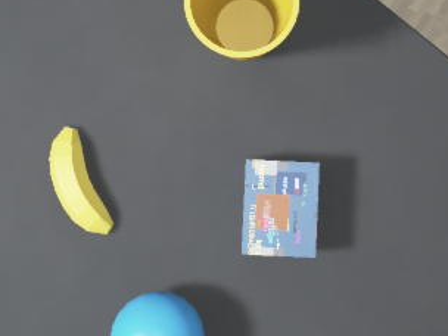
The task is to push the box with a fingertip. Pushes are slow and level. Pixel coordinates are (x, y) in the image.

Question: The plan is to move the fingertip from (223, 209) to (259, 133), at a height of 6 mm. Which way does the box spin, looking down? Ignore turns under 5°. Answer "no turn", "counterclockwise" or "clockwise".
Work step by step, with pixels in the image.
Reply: In the image, it goes mostly up.
The center of mass is at (279, 206).
The push's line passes left of the center of mass.
Pushing up, left of the center of mass, turns it clockwise.
Answer: clockwise
